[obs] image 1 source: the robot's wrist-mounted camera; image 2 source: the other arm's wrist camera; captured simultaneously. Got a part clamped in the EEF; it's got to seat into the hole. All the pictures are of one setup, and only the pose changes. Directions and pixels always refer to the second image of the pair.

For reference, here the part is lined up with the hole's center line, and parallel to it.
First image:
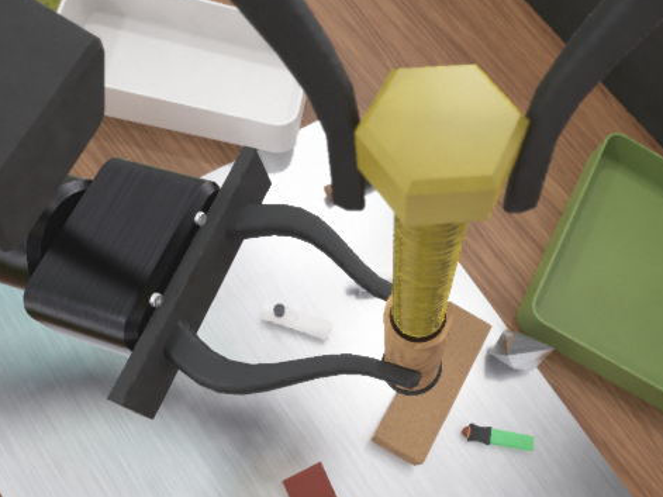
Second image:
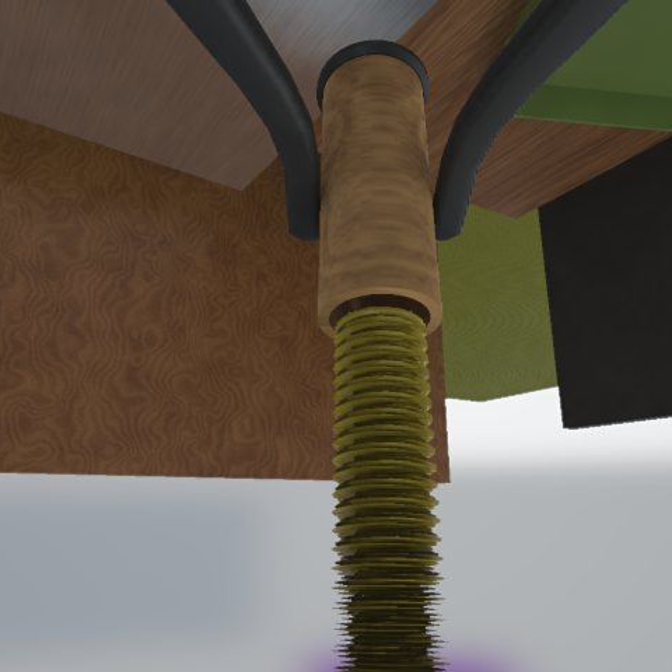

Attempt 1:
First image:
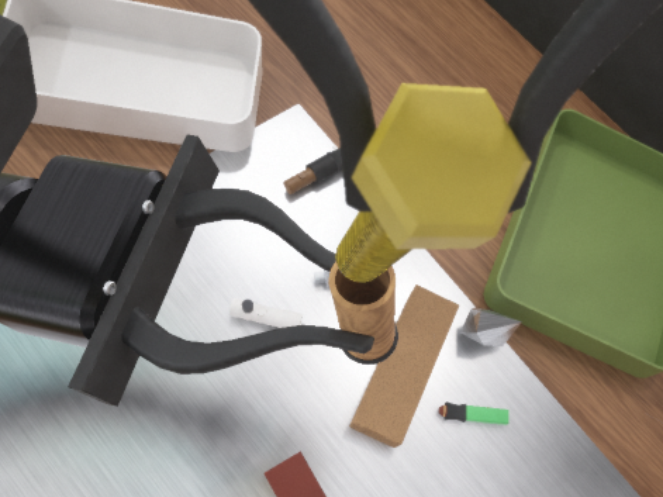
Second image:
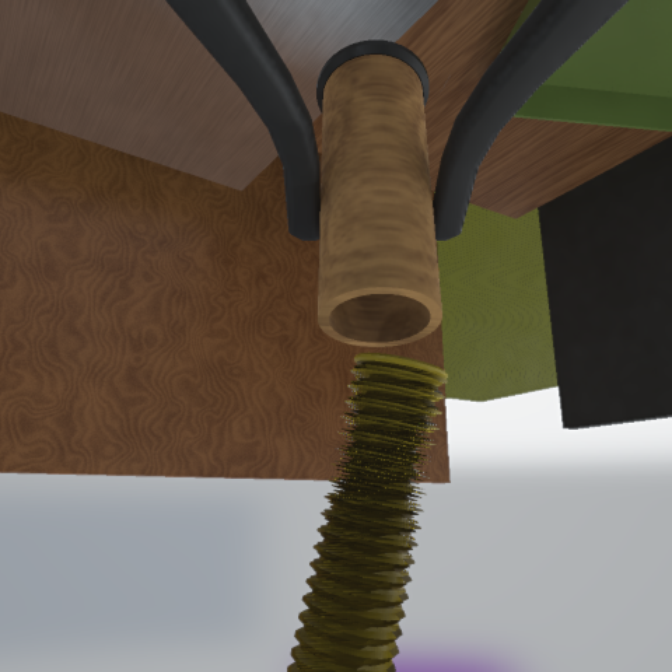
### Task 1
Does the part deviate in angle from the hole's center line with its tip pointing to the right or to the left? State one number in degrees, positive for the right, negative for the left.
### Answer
+13
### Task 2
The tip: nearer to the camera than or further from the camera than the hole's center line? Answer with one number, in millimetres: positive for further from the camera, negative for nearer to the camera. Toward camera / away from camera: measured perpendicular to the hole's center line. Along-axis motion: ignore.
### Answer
-0.7
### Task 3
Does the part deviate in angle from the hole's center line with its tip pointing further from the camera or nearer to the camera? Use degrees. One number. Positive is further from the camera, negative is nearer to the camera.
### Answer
-15
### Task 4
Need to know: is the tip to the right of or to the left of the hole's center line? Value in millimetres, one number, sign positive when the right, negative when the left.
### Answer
+3.3
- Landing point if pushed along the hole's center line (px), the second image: x=398, y=317

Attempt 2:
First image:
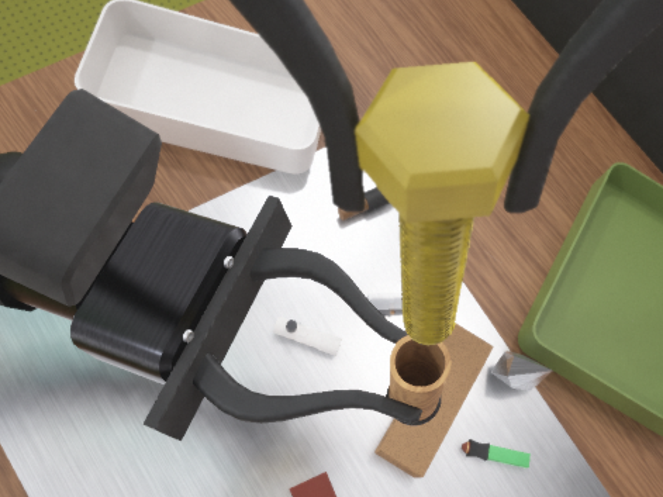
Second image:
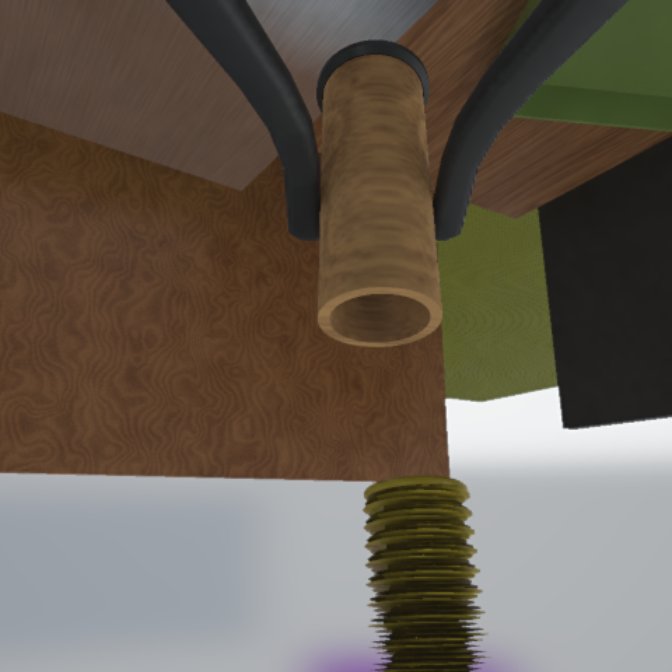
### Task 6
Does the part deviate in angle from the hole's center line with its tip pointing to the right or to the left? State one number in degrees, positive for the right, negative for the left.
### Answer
-2
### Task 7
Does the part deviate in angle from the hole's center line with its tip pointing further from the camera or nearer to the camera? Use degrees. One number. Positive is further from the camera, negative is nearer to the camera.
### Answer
+3
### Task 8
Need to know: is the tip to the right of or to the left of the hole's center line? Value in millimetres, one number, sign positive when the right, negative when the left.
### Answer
+4.5
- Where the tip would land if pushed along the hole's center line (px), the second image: x=405, y=319
